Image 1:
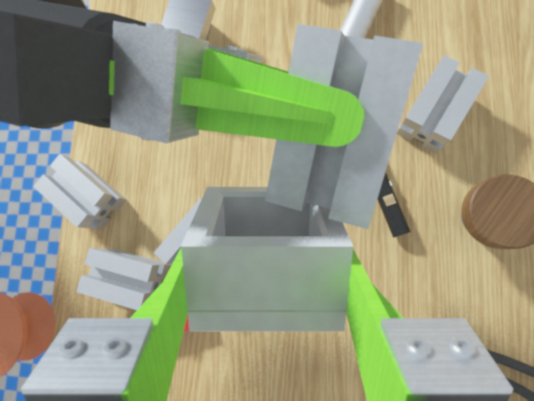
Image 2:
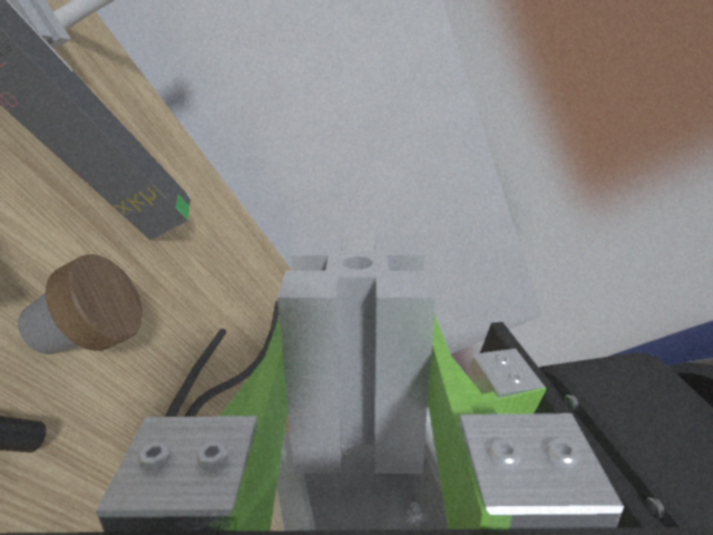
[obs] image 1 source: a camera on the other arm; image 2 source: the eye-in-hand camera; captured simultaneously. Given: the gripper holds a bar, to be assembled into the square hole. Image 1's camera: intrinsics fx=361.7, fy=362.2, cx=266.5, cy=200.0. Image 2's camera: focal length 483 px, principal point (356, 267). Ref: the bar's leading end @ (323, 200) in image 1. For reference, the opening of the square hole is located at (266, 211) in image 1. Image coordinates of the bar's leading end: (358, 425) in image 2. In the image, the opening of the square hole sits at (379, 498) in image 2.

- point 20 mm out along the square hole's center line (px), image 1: (266, 150)
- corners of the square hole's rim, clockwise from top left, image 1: (223, 193), (310, 193), (323, 233), (210, 233)
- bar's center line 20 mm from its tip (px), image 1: (338, 138)
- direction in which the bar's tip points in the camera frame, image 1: [-0.17, 0.93, 0.34]
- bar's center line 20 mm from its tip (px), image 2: (358, 363)
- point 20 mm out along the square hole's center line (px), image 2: (389, 447)
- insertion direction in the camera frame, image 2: [-0.08, 0.81, 0.58]
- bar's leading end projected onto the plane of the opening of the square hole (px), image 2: (357, 434)
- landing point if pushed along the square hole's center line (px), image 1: (322, 211)

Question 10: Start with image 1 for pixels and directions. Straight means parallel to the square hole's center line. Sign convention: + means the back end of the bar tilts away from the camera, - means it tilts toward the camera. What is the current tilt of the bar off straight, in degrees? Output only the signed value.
+3

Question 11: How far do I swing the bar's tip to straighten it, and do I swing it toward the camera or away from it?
3°, away from the camera

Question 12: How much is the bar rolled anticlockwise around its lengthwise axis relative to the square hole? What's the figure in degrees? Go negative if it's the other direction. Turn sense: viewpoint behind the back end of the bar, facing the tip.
-18

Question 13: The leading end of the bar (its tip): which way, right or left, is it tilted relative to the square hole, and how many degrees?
Left, 10°

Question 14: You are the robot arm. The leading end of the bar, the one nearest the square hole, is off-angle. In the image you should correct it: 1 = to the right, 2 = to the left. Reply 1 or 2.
1

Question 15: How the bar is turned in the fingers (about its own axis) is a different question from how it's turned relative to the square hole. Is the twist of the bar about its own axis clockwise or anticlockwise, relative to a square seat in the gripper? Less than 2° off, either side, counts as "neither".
neither

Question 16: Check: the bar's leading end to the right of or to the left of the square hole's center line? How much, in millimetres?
right, 17.9 mm

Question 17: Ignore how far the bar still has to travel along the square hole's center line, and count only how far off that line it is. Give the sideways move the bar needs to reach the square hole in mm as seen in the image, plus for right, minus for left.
-17.9 mm
